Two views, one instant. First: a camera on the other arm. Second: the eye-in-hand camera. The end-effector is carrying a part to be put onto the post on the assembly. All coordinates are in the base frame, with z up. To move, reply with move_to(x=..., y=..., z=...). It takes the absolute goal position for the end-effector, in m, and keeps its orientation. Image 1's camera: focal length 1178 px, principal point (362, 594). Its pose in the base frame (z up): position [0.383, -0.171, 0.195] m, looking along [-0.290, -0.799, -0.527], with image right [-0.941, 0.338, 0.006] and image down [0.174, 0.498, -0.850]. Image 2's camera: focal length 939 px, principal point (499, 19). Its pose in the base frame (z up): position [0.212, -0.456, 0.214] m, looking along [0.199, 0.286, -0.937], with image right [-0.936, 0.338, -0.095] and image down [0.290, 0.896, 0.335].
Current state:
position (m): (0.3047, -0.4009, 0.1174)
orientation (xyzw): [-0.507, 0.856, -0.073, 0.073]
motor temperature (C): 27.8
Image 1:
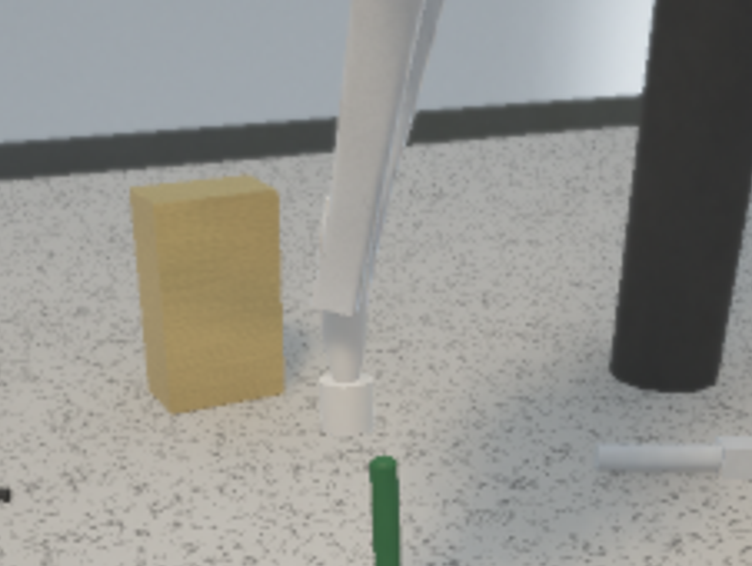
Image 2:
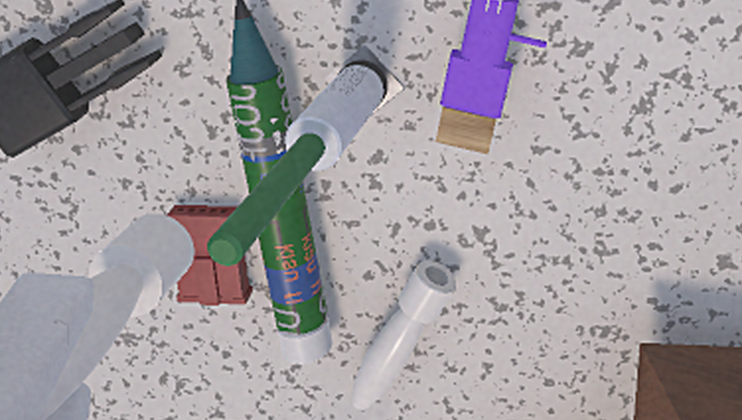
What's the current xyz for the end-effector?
(0.3047, -0.4009, 0.1174)
